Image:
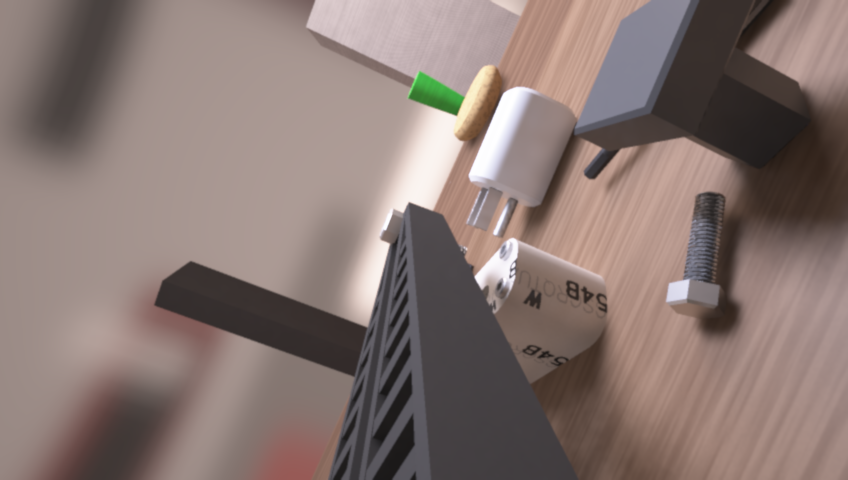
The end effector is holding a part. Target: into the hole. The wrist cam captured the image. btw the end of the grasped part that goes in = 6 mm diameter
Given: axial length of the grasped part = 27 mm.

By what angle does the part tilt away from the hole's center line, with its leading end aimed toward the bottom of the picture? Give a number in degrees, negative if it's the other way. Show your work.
Leading end at (463, 255)
20 mm back along its center line: (405, 231)
If it were straight, that would be at (405, 231)
The difference has a component of 0.0 px toward the bottom of the picture
At about 3.2 px/mm, that's 0.0 / 3.2 = 0.0 mm
Its rear end leans asin(0.0 / 20) = 0° that way
=> 0

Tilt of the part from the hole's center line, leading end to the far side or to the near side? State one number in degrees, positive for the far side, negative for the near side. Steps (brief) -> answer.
If it were straight, the part would be seen about 75° from end-on
It's seen about 77° from end-on
Its rear end leans 77 - 75 = 2° to the far side, so its leading end points to the near side
=> -2

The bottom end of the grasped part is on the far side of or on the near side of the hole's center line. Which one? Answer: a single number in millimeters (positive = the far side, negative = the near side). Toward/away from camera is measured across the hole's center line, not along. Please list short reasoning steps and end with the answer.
Leading end at (463, 255), hole at (483, 296)
Gap along the axis ≈ 8.9 mm
Pushed straight in, it lands at (488, 266)
Its miss has a component of 6.7 px to the far side
Scale that way ≈ 1.02 px/mm
Offset = 6.7 / 1.02 = 6.6 mm
=> +6.6

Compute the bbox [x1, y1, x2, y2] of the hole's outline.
[477, 285, 489, 308]

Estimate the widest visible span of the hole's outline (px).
25

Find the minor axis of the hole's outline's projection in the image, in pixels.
8

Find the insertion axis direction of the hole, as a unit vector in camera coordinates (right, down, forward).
[0.91, 0.38, 0.16]

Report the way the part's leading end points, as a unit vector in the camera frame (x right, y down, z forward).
[0.92, 0.38, 0.12]
